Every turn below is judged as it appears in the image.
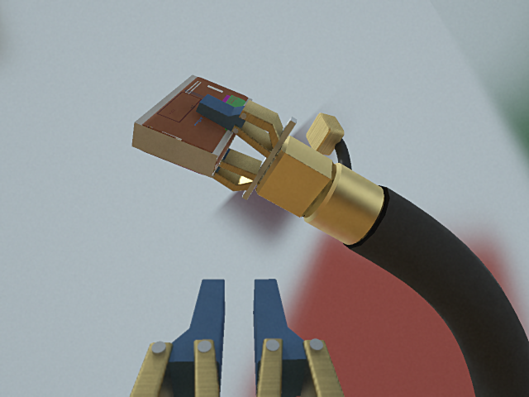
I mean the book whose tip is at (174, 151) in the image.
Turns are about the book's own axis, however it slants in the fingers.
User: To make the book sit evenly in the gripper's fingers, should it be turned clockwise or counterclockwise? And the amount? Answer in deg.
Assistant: 9 degrees clockwise
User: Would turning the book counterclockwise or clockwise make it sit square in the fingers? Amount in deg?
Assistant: 9 degrees clockwise
